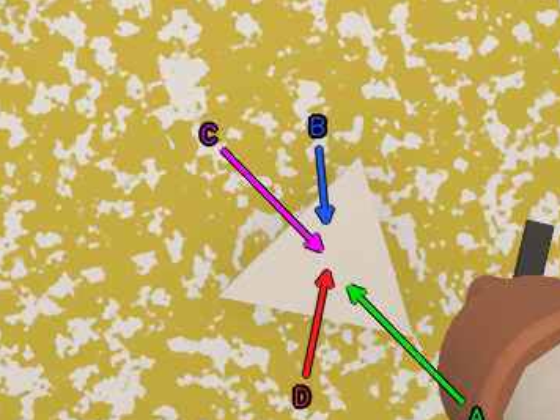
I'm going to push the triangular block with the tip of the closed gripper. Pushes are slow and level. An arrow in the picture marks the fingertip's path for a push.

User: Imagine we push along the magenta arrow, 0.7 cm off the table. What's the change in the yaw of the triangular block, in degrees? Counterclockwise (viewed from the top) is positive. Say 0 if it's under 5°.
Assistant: 0
